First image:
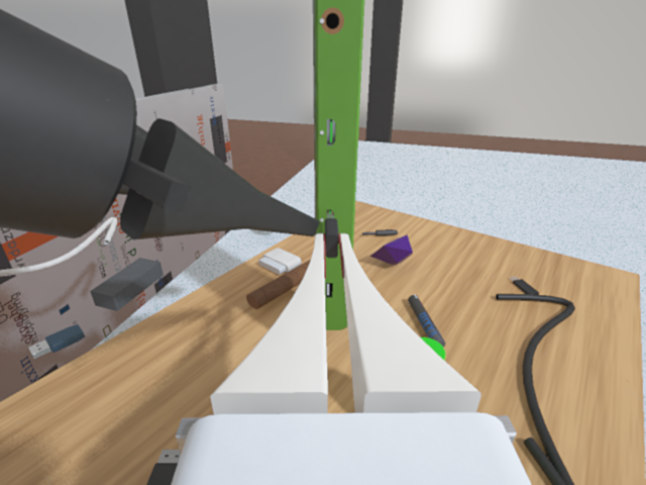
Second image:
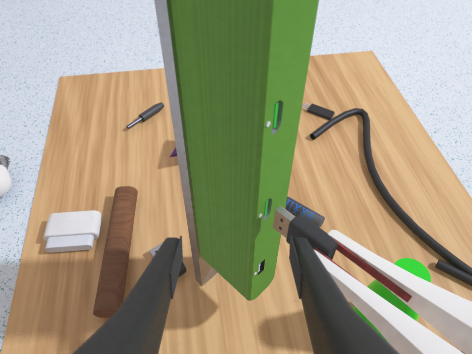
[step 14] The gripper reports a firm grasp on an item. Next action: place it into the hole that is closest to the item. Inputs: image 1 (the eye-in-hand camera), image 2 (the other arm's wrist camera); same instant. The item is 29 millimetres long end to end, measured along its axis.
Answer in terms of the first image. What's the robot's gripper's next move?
It's lined up and straight, so push it straight in.

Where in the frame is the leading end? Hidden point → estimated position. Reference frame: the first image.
[330, 223]

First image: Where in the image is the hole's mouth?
[330, 219]

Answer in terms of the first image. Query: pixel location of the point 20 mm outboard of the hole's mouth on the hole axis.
[331, 234]

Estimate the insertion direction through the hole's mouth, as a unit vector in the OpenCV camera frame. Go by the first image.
[-0.01, -0.48, 0.88]

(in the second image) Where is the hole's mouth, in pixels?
[267, 208]

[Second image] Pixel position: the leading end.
[276, 215]

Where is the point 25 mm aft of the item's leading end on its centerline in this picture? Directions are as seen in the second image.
[322, 250]

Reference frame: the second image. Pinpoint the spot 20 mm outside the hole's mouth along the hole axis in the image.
[302, 235]

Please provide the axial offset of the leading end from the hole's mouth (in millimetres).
5.4 mm

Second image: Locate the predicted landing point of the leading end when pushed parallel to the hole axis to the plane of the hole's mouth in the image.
[267, 208]

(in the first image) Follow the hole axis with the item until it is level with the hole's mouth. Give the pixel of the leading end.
[330, 219]

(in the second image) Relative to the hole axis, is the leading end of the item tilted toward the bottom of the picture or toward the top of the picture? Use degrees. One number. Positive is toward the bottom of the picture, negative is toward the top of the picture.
0

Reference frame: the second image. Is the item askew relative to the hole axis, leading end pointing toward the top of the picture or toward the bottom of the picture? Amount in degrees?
0°
